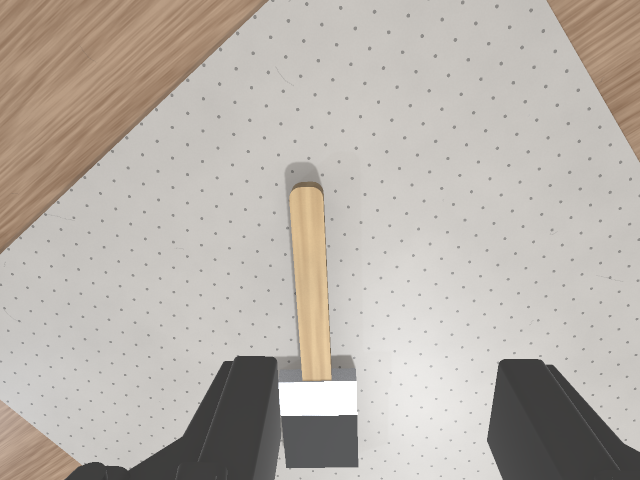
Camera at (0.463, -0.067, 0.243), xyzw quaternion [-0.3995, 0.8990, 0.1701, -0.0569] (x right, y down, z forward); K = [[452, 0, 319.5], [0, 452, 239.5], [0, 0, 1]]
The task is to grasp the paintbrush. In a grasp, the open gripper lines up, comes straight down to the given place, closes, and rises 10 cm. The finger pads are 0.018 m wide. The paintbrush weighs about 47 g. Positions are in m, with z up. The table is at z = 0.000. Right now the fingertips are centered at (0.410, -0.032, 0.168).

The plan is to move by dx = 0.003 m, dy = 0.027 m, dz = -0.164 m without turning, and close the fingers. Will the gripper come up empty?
No

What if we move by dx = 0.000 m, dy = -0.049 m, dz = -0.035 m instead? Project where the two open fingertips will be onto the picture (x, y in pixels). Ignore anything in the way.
(435, 199) and (611, 199)

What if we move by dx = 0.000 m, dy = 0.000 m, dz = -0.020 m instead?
(289, 343) and (465, 344)

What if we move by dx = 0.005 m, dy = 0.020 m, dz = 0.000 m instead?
(195, 432) and (397, 435)

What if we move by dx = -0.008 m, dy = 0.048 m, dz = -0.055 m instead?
(215, 379) and (338, 381)
